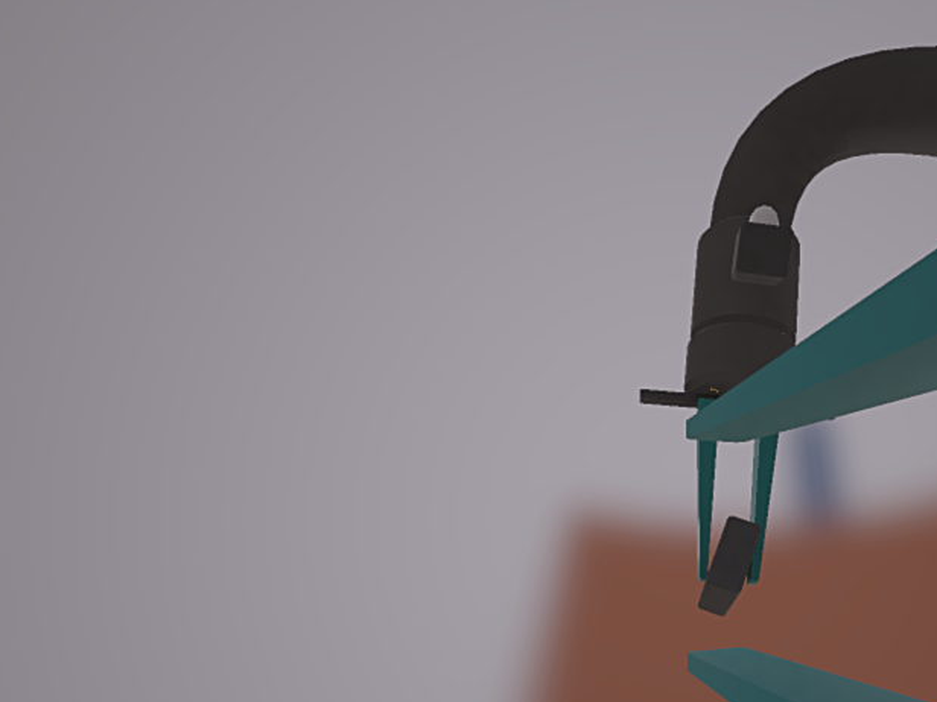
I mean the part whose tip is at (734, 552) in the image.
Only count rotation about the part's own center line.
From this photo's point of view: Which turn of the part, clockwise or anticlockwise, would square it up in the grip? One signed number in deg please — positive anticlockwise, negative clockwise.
15.6
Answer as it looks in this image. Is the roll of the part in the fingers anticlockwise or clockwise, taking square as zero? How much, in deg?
15.6° clockwise
